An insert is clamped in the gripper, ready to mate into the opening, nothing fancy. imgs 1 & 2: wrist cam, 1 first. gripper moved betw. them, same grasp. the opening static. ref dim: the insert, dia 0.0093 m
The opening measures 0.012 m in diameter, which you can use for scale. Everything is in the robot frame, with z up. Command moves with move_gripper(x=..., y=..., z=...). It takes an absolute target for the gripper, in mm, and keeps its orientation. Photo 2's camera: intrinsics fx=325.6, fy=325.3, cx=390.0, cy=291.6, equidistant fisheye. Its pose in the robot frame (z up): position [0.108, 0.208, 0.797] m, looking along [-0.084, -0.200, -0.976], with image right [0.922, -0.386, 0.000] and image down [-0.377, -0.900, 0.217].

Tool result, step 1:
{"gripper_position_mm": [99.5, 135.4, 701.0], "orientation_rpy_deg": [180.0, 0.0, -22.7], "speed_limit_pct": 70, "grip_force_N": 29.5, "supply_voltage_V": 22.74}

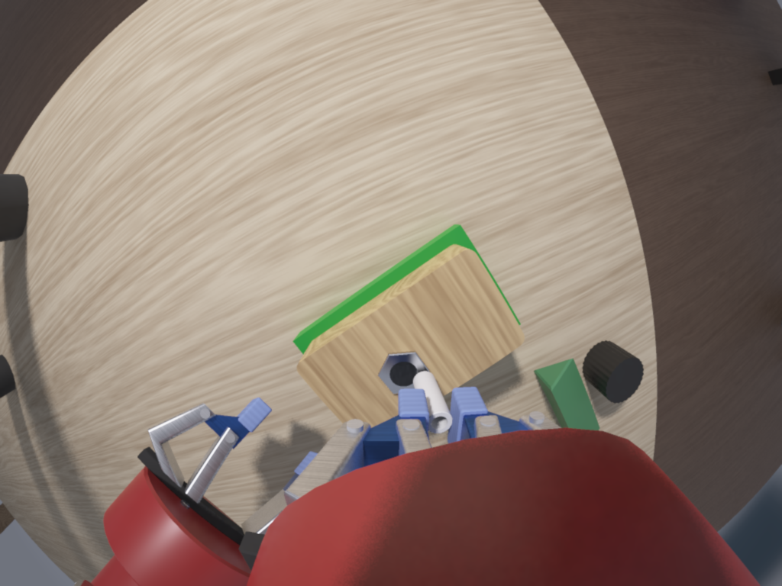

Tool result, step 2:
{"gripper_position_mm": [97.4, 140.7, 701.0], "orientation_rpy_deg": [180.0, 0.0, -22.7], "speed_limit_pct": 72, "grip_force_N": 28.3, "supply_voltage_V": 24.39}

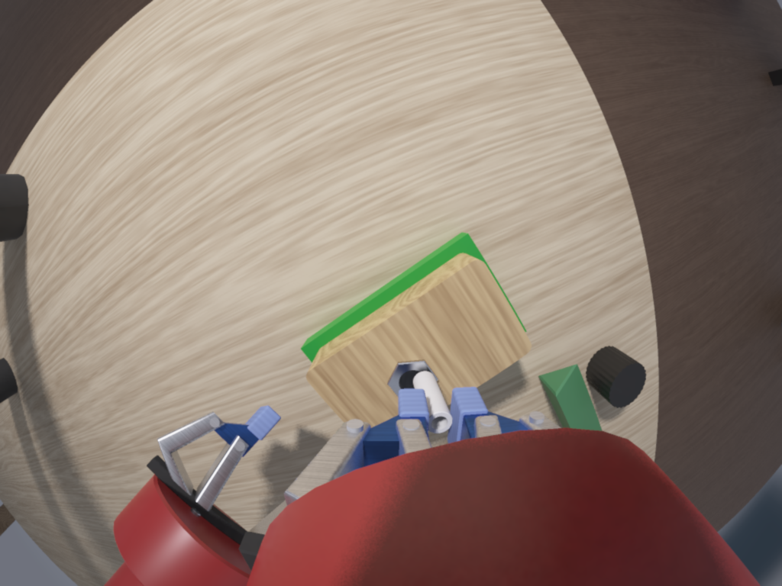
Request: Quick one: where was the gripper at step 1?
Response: [99.5, 135.4, 701.0]
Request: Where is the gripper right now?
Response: [97.4, 140.7, 701.0]
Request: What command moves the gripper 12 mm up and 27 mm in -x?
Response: move_gripper(x=70.4, y=140.7, z=713.0)
